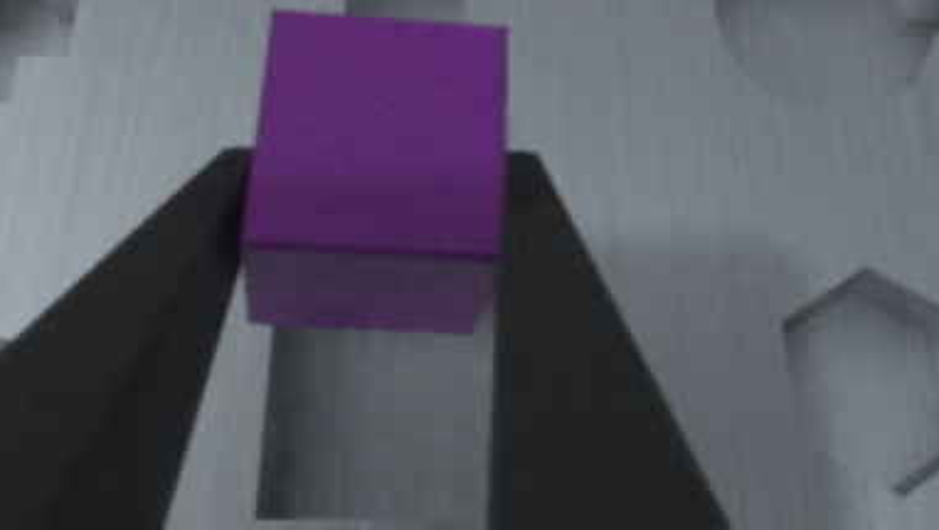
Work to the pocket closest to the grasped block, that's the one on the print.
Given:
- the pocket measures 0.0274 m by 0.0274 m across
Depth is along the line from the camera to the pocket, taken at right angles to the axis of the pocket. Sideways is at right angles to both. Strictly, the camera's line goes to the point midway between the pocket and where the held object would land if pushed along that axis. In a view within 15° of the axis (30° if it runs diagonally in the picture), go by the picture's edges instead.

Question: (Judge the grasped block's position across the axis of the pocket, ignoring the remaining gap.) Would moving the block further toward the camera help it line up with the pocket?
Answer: Yes
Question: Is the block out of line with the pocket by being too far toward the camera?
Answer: No
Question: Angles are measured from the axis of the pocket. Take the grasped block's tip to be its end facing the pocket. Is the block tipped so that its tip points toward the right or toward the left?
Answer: Its tip points toward the left.
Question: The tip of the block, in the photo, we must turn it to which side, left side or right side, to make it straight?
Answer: right
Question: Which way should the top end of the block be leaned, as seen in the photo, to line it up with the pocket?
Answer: Left
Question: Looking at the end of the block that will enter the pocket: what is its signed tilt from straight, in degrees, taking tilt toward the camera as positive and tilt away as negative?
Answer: -4.4°
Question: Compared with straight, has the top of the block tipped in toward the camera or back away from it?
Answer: It has tipped 4.4 degrees in toward the camera.
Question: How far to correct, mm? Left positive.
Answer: 3.5 mm
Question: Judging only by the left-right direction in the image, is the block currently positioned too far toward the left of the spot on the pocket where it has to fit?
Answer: No
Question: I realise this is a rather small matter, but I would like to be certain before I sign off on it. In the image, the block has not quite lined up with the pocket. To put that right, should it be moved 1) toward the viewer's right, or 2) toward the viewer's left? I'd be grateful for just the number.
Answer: 2
